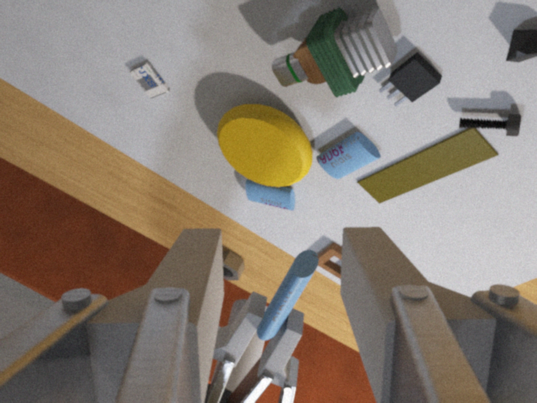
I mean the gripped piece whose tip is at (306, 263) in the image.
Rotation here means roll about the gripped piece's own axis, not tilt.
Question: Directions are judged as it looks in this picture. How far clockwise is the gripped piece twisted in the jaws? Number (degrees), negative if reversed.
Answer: 16
